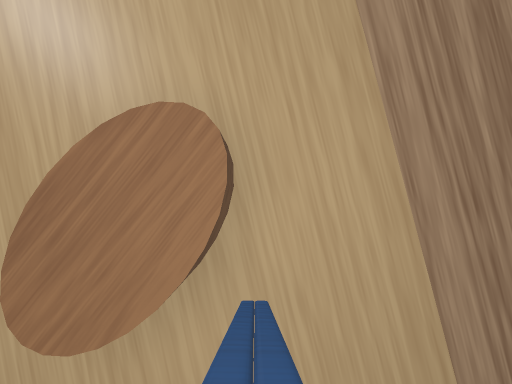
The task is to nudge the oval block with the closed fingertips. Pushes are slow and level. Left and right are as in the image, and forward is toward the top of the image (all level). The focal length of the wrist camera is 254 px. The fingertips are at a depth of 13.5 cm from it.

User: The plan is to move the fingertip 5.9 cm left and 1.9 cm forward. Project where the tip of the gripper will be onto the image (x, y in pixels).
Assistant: [144, 272]

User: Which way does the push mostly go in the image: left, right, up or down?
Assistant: left

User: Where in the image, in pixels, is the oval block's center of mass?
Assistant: [133, 223]

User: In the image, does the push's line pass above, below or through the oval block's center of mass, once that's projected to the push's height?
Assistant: Below it

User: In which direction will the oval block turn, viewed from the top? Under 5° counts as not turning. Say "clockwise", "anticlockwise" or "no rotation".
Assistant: clockwise

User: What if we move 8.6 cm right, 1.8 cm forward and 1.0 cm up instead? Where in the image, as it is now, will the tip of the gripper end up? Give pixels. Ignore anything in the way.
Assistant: [427, 280]

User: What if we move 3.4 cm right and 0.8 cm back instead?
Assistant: [318, 322]

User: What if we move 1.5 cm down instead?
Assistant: [254, 297]
